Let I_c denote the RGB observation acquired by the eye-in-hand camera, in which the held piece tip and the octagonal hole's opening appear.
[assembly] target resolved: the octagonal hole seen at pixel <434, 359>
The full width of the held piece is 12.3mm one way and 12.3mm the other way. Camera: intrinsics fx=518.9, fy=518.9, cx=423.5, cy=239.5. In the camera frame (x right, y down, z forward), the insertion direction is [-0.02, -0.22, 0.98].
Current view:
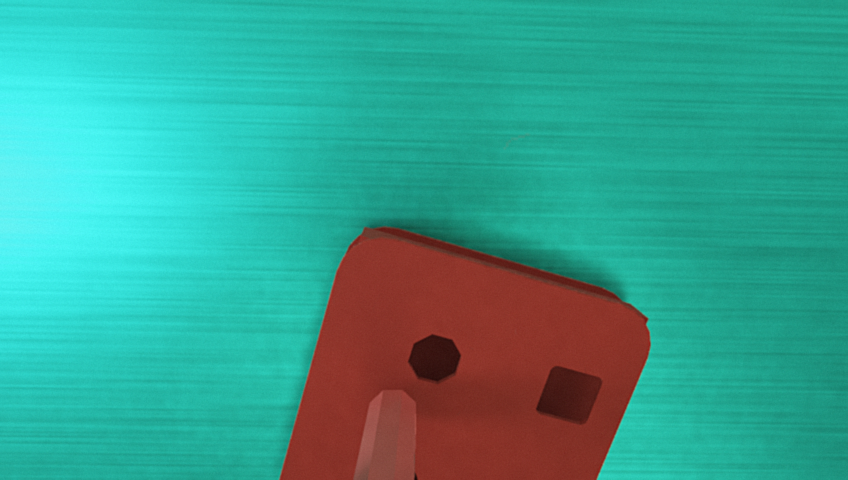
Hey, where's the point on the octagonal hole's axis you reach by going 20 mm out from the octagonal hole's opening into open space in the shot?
(438, 396)
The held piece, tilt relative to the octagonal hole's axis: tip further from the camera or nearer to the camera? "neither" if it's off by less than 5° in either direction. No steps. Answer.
neither
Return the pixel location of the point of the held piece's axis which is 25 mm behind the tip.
(386, 469)
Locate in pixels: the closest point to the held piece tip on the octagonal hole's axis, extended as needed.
(436, 371)
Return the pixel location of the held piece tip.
(393, 411)
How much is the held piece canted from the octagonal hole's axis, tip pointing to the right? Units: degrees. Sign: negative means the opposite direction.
+1
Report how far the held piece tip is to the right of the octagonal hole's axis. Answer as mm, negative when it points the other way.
-11.4
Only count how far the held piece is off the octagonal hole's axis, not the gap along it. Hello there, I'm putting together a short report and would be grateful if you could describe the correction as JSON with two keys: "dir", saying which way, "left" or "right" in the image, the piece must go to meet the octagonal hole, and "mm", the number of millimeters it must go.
{"dir": "right", "mm": 11.4}
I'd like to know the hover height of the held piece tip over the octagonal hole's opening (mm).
7.4 mm
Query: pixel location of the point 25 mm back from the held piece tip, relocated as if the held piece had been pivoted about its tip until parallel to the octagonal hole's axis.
(388, 472)
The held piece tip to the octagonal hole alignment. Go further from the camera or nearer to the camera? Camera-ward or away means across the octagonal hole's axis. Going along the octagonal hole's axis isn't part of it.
nearer
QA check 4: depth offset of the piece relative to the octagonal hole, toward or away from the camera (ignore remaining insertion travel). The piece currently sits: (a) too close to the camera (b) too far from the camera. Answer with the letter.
b
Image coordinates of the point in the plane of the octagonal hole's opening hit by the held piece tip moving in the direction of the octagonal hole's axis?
(394, 397)
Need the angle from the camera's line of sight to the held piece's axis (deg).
29°
